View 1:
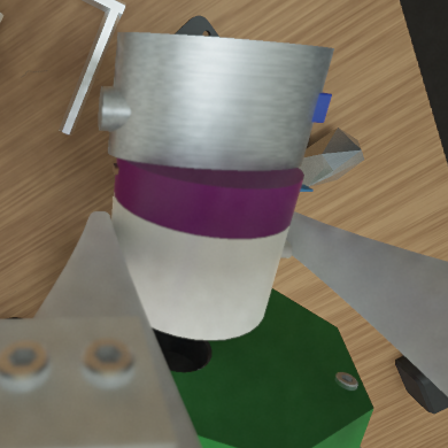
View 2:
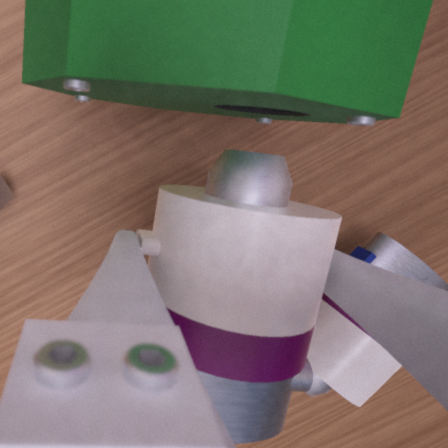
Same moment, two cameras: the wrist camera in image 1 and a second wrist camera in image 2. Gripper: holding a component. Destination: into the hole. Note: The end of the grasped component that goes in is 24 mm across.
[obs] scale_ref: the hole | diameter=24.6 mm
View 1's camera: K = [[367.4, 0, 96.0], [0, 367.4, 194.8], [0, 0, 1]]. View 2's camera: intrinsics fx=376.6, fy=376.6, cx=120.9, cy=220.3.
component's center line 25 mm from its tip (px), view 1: (187, 255)
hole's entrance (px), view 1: (174, 344)
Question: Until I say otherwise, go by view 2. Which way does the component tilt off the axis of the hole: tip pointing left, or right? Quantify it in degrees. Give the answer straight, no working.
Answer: 0°
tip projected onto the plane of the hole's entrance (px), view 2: (262, 111)
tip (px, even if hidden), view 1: (176, 317)
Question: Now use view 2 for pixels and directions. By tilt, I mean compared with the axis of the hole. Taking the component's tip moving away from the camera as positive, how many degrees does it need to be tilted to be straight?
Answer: -3°
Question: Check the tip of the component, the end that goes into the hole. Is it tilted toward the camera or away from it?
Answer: Away from it
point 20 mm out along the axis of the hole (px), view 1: (180, 296)
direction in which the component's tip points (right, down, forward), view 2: [0.13, -0.97, -0.20]
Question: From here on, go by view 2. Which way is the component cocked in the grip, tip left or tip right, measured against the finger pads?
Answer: right
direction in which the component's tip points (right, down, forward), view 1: [-0.07, 0.93, 0.36]
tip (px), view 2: (254, 152)
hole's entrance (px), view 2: (260, 110)
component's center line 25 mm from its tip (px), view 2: (237, 234)
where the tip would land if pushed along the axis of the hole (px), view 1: (172, 344)
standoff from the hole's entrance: 11.9 mm
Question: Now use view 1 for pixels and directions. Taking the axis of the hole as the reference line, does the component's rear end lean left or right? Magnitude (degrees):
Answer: 2° right
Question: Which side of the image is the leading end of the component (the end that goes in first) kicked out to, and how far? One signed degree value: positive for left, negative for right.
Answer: 2°
